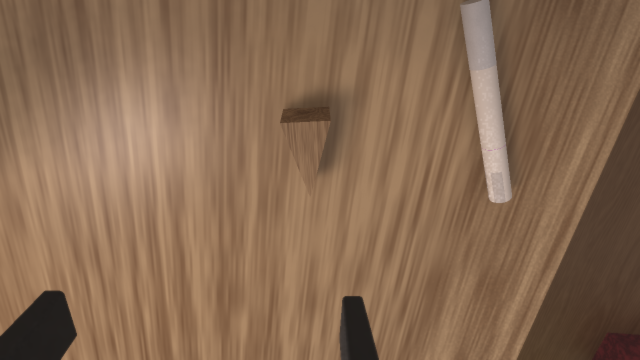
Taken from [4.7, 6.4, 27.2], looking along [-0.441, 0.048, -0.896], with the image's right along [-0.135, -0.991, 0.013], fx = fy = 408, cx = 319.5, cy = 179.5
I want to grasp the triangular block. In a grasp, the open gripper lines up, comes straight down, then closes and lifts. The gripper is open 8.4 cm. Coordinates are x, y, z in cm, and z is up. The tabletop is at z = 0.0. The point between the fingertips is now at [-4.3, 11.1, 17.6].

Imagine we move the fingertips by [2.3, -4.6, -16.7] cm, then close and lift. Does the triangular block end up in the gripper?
No.
